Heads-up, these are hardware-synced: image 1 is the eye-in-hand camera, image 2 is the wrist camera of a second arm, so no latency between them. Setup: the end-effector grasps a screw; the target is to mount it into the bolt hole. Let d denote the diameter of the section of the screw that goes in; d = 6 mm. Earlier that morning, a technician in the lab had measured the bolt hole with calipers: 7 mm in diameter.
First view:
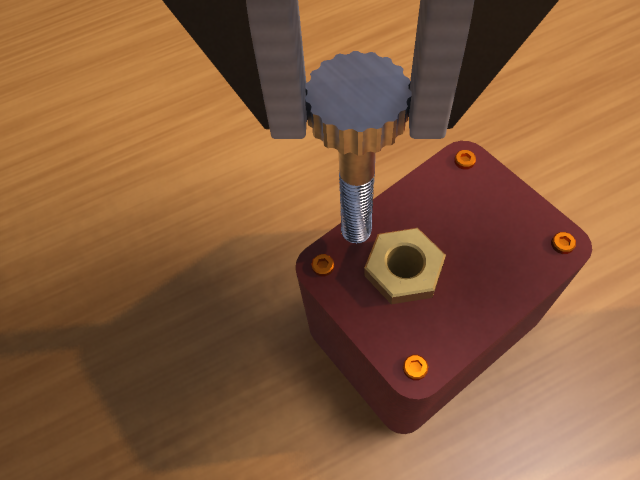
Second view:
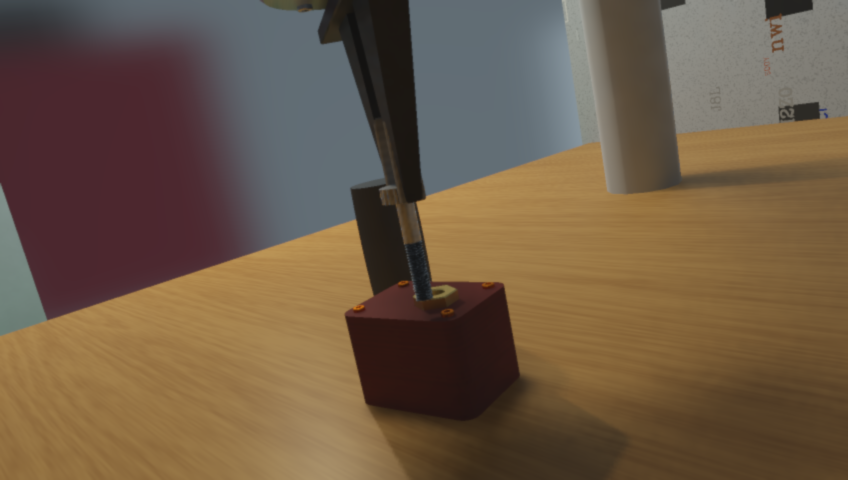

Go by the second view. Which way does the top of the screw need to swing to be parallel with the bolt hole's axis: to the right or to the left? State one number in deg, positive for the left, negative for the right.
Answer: 0
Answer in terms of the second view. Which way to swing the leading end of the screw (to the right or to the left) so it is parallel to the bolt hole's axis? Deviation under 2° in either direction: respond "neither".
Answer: neither
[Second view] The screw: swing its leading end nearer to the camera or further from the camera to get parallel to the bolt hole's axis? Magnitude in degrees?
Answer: further, 1°
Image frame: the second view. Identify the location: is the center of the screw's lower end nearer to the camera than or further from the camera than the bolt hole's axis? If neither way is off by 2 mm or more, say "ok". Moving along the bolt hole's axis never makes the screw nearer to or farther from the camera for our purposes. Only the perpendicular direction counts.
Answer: nearer
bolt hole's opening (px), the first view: (405, 260)
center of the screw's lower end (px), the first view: (356, 231)
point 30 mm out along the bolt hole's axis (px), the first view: (419, 167)
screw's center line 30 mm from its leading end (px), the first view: (357, 131)
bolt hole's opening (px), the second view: (434, 292)
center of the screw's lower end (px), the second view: (424, 299)
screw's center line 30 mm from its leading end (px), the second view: (406, 211)
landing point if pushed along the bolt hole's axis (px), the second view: (425, 303)
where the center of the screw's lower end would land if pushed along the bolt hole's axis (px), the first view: (356, 234)
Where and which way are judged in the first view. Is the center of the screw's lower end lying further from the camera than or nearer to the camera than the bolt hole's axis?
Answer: further
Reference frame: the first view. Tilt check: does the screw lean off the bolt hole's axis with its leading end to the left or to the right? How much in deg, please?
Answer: left, 1°
